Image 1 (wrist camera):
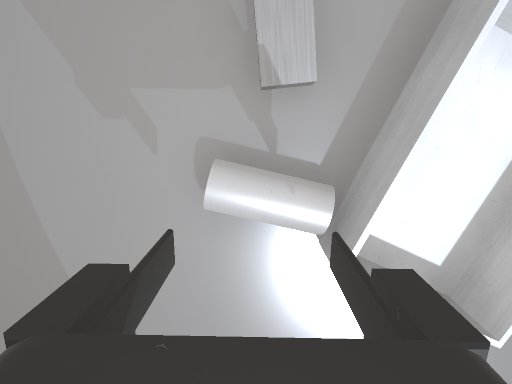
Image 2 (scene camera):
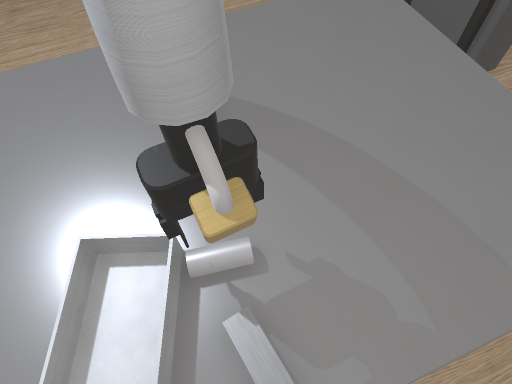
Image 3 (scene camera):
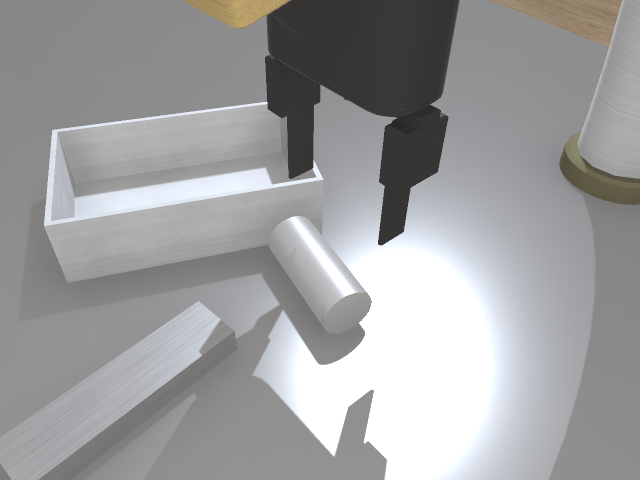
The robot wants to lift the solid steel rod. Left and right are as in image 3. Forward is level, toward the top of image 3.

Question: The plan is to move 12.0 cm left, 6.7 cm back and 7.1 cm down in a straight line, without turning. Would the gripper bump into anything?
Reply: No
